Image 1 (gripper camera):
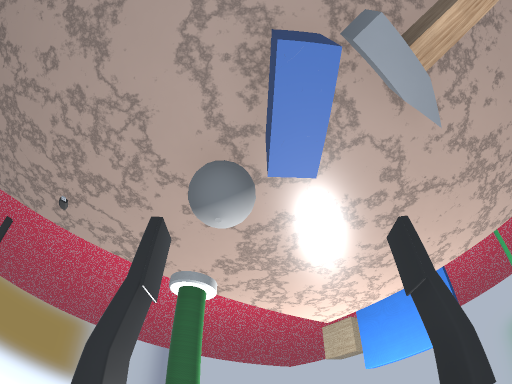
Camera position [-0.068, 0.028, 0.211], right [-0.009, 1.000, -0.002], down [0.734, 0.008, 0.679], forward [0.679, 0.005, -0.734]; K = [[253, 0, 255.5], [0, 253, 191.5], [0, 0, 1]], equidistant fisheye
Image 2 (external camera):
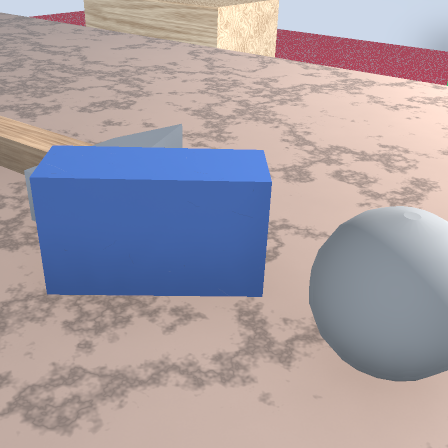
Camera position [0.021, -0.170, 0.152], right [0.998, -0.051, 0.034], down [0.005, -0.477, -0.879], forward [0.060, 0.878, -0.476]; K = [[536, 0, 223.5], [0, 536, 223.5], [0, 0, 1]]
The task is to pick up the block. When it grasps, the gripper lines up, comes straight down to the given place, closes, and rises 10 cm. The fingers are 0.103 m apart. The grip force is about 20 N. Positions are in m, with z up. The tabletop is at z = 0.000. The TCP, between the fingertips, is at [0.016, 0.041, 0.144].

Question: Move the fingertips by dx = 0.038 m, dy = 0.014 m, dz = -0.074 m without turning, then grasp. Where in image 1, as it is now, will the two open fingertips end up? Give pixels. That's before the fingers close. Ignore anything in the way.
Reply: [222, 183] and [356, 184]

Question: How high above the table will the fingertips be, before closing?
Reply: 0.070 m

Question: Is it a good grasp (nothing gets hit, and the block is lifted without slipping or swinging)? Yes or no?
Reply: No

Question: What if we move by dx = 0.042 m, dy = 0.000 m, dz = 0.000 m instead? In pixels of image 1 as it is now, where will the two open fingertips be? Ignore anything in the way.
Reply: [186, 274] and [363, 272]

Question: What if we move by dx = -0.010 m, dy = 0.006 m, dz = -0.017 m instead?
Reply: [182, 186] and [396, 187]

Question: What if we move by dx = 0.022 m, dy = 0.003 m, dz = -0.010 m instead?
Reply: [187, 240] and [375, 239]

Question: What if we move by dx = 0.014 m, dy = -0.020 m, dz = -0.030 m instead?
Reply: [152, 202] and [333, 203]

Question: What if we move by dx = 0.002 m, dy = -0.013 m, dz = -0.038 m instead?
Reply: [163, 177] and [345, 178]

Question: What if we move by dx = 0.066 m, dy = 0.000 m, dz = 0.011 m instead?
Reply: [192, 307] and [354, 305]

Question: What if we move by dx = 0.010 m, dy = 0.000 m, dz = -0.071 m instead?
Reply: [197, 155] and [348, 157]

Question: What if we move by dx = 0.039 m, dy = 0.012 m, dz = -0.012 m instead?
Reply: [208, 254] and [377, 251]
